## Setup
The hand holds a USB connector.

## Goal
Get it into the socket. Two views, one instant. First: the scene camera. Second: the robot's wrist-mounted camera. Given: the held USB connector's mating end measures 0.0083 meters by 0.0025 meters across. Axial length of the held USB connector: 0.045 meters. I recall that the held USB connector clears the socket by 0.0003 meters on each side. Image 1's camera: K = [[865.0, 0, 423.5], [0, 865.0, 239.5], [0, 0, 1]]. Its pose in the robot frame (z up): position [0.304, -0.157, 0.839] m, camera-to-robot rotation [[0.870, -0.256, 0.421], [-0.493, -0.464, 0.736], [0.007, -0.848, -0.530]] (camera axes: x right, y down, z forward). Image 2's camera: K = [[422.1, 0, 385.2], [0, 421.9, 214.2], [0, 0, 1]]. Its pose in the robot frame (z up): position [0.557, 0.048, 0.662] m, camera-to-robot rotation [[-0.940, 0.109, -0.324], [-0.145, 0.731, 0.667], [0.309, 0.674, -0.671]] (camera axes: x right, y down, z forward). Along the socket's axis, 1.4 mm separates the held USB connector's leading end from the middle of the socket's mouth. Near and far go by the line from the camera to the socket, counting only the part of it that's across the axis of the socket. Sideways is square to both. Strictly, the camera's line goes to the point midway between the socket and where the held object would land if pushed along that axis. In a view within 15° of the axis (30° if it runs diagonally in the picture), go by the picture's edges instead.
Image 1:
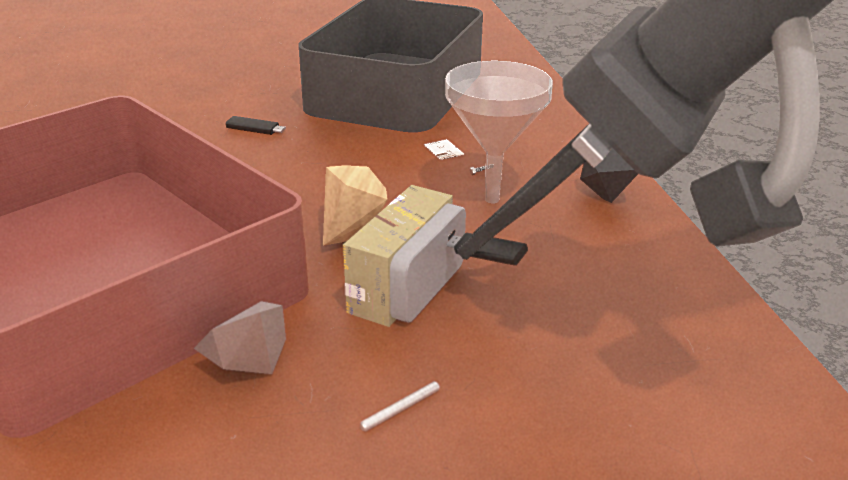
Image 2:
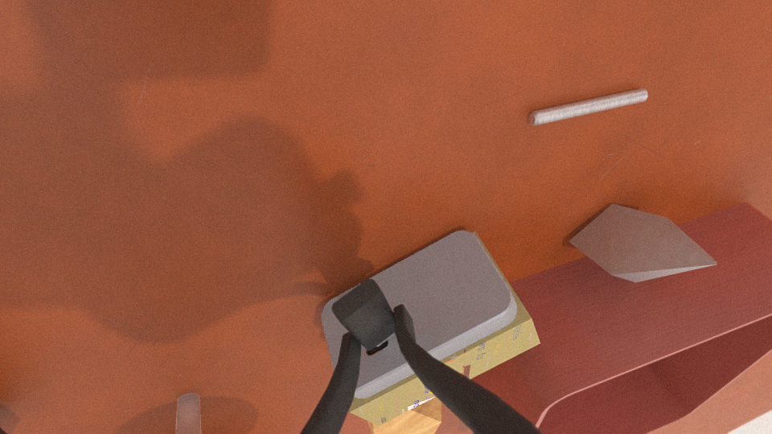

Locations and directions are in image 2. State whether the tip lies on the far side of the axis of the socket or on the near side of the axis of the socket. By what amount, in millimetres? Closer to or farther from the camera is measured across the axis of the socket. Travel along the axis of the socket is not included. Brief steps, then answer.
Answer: Image 2: tip at [384, 338], socket at [377, 347]
Image 1: tip at [450, 241], socket at [451, 235]
Let g be the gap along the axis, d the offset away from image 2's camera, and s the offset downward in image 2
s ≈ -4.0 mm
In image 2 it looks 0.1 mm out along the axis: 0.51 g + 0.86 d + 0.02 s = 0.1
In image 1 it looks 0.4 mm out along the axis: 0.93 g + 0.32 d + 0.17 s = 0.4
Solving: g = 1.4 mm, d = -0.6 mm
=> 0.6 mm to the near side
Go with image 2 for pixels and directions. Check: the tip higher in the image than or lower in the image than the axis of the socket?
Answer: higher
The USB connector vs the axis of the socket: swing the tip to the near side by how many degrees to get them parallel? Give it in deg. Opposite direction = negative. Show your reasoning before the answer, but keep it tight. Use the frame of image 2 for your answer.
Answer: Tip at [384, 338]
30 mm back along its center line: [367, 314]
If it were straight, that would be at [345, 304]
The difference has a component of 20.9 px to the near side
At about 2.72 px/mm, that's 20.9 / 2.72 = 7.7 mm
Its back end leans asin(7.7 / 30) = 15° that way, so its tip points to the far side
=> +15
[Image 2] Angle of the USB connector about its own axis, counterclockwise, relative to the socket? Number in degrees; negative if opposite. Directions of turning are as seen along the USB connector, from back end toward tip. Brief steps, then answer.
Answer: Across its tip, its midline runs from [374, 345] to [393, 331]
Matched to the socket, that would run from [373, 342] to [394, 333]
So it's rolled about 13° counterclockwise
=> +13
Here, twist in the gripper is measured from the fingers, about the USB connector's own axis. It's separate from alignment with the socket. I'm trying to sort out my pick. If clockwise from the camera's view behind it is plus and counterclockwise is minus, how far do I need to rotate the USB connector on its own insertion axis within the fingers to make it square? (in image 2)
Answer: 12°
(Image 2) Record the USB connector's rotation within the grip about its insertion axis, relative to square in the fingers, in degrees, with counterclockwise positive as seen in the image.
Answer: +12°
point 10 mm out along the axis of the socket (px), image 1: [468, 239]
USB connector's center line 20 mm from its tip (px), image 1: [480, 246]
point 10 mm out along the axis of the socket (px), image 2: [365, 338]
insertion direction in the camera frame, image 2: [0.38, 0.56, 0.74]
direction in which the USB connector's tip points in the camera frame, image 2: [0.16, 0.48, 0.86]
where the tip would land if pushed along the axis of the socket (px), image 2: [385, 339]
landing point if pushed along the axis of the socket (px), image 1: [448, 240]
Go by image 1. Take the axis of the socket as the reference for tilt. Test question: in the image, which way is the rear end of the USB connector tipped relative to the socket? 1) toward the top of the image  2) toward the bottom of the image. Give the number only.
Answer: 1
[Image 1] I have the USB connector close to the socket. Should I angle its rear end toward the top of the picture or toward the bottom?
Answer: Bottom
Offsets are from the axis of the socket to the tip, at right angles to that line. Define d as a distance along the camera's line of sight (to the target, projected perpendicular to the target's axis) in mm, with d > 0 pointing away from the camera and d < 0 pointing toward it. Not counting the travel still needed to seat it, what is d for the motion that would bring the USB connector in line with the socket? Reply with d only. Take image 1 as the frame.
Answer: 2.4
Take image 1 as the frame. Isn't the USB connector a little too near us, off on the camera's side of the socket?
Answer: Yes
